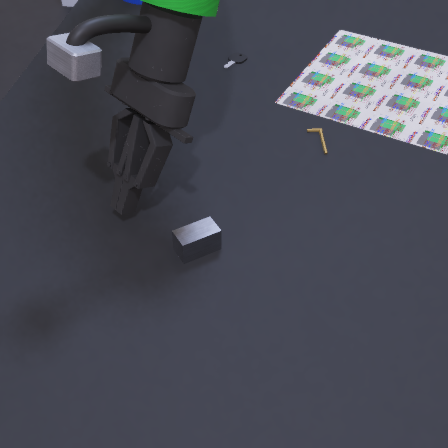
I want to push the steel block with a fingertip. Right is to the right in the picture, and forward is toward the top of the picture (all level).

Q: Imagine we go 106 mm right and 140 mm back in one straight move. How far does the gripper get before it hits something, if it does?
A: About 57 mm
